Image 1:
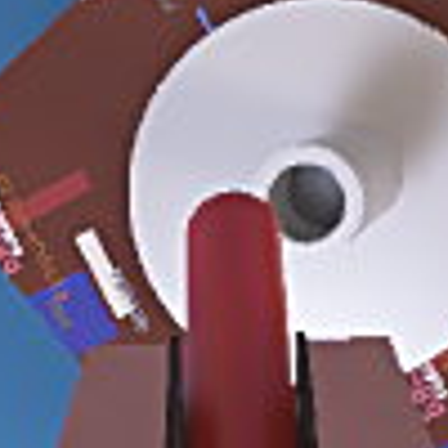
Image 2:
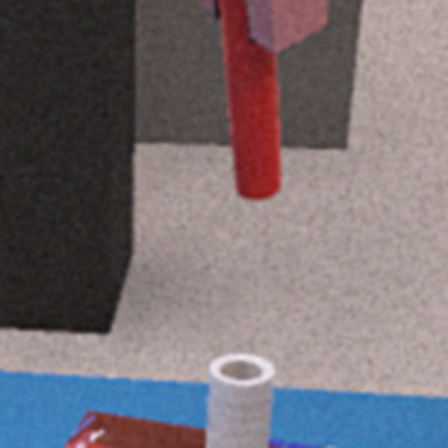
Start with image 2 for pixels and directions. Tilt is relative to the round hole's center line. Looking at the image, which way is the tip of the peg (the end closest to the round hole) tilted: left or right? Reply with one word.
right
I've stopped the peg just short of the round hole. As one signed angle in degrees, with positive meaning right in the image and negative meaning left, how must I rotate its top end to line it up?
6°
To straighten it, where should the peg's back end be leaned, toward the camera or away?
It should be leaned away from the camera.
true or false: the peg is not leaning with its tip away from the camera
false
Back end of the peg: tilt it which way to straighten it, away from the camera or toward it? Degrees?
Away from the camera, 20°
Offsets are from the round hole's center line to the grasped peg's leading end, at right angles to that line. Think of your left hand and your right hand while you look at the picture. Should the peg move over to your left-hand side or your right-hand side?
It should move over to the left-hand side.
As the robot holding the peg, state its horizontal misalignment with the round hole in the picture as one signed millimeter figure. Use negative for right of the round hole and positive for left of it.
-0.9 mm
